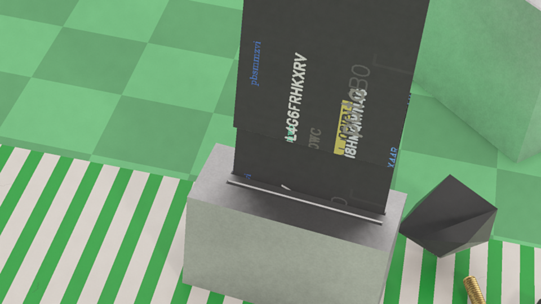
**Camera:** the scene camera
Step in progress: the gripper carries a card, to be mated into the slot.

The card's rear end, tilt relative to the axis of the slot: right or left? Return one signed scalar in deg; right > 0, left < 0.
0
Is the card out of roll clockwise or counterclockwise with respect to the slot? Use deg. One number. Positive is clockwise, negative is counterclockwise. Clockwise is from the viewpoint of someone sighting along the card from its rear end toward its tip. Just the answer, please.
0
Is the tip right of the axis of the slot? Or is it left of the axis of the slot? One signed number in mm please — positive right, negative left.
0.0
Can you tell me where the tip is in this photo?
(312, 147)
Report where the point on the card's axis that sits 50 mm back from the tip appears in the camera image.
(331, 18)
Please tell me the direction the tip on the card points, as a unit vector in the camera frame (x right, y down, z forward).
[-0.09, 0.76, 0.65]
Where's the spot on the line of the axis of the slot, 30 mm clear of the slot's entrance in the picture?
(314, 135)
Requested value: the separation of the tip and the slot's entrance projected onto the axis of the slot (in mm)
24.9 mm
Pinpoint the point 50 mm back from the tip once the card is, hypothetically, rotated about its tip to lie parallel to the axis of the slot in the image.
(332, 18)
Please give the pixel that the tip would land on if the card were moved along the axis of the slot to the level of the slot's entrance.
(303, 202)
